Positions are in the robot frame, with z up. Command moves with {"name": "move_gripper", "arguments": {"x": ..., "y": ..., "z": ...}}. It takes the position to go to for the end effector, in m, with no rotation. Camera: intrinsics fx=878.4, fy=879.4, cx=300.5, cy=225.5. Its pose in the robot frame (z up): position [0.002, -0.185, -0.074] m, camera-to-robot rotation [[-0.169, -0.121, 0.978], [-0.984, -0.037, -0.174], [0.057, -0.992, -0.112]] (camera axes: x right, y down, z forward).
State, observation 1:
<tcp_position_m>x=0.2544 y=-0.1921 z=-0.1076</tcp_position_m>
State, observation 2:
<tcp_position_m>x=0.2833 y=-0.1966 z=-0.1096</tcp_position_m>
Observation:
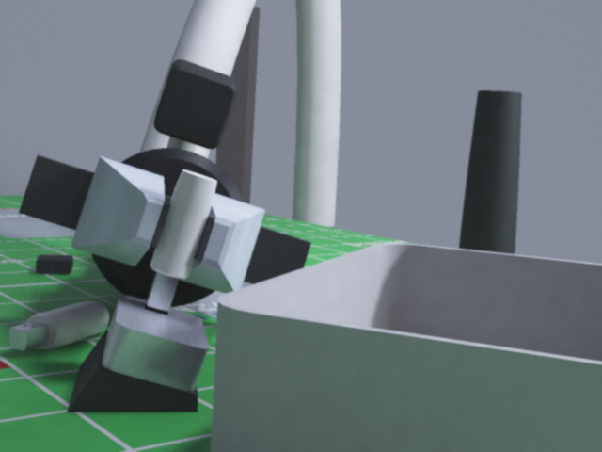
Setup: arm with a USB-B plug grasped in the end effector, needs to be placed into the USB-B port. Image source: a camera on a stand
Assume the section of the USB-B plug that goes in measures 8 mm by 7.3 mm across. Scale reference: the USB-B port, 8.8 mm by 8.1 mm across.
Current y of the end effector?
-0.1966 m
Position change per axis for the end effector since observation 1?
x=0.0289 y=-0.0045 z=-0.0020
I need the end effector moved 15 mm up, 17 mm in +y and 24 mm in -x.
{"name": "move_gripper", "arguments": {"x": 0.2593, "y": -0.1796, "z": -0.0946}}
